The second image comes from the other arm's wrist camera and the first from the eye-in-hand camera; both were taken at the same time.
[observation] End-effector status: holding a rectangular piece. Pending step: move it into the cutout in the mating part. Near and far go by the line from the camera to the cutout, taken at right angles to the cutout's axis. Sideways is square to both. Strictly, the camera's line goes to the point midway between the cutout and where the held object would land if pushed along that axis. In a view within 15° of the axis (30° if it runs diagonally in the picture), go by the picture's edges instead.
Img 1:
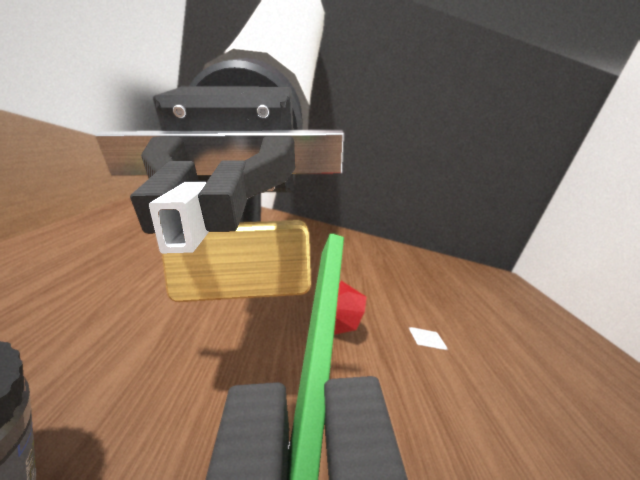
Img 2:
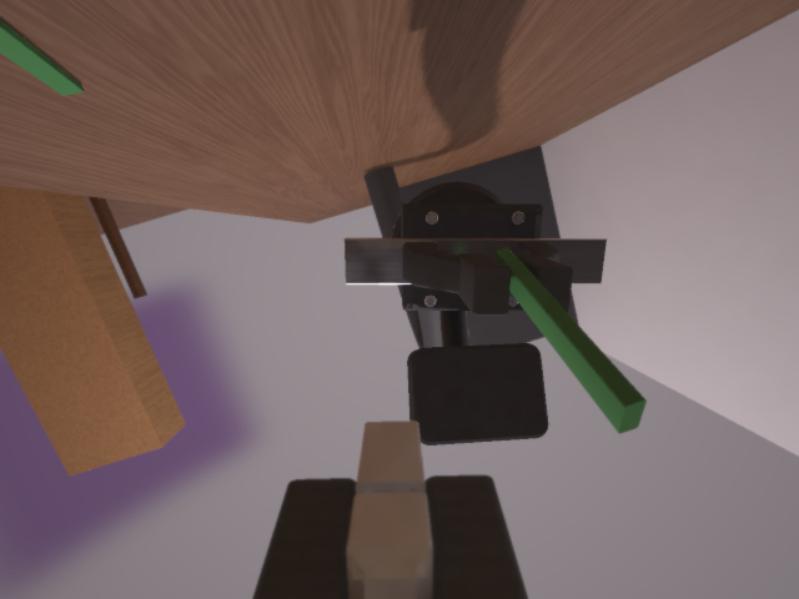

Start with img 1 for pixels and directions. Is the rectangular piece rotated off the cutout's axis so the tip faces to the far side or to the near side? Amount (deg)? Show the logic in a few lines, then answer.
Tip at [332, 246]
30 mm back along its center line: [316, 363]
If it were straight, that would be at [350, 321]
The difference has a component of 63.2 px to the far side
At about 4.77 px/mm, that's 63.2 / 4.77 = 13.2 mm
Its rear end leans asin(13.2 / 30) = 26° that way, so its tip points to the near side
So: 26° to the near side
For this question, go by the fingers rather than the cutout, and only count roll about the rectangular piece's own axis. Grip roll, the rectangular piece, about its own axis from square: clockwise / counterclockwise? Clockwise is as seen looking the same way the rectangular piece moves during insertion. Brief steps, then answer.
Across its tip, its midline runs from [325, 244] to [339, 248]
Square in the fingers, that would run from [325, 245] to [339, 246]
So it's rolled about 14° clockwise
So: clockwise
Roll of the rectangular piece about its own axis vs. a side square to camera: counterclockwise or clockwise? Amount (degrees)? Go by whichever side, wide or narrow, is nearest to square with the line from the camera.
11° clockwise
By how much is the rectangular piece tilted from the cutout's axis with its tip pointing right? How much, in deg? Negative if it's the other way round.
1
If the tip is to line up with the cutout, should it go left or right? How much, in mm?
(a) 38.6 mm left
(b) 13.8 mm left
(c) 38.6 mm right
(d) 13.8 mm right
a
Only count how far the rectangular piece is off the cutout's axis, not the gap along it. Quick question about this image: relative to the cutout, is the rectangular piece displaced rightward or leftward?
It's displaced rightward.
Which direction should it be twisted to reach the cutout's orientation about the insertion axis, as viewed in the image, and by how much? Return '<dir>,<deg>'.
counterclockwise,16
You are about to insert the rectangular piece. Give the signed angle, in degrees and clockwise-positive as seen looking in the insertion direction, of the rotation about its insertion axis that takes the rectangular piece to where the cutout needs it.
-16°
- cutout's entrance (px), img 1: [172, 228]
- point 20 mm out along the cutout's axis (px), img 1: [129, 267]
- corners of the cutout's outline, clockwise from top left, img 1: [157, 209], [178, 209], [186, 246], [166, 246]
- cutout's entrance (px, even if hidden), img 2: [392, 458]
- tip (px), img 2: [632, 417]
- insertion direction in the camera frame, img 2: [0.02, 0.22, -0.97]
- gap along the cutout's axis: 2.1 mm
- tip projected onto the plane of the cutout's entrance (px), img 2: [640, 424]
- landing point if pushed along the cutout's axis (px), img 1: [331, 242]
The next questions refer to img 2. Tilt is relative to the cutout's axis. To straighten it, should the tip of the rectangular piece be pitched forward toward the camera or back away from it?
The tip should be pitched forward toward the camera.
